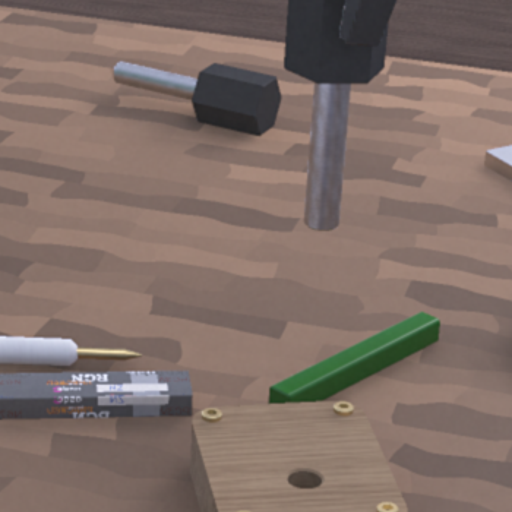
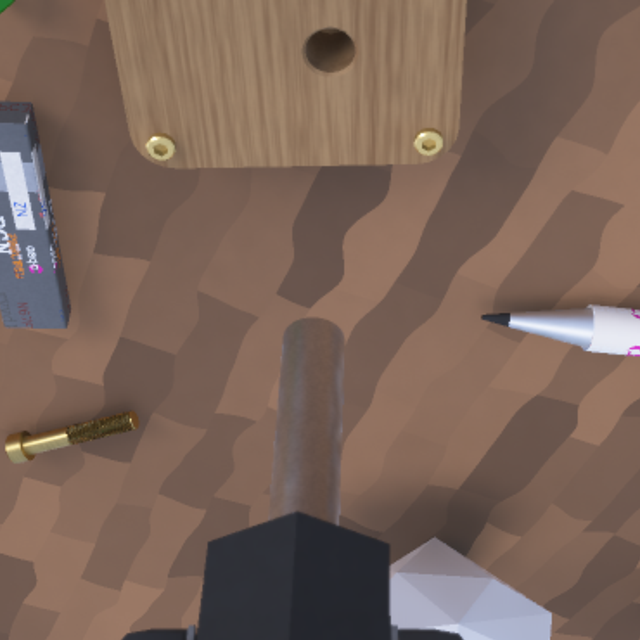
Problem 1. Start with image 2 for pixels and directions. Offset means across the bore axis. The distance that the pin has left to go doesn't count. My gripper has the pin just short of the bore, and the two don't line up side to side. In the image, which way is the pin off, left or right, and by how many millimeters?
Left, 1.7 mm
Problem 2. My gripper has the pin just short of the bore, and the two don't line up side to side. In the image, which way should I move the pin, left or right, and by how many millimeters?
Right, 1.7 mm
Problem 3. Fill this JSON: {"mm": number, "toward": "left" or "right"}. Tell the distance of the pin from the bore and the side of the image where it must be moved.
{"mm": 1.7, "toward": "right"}
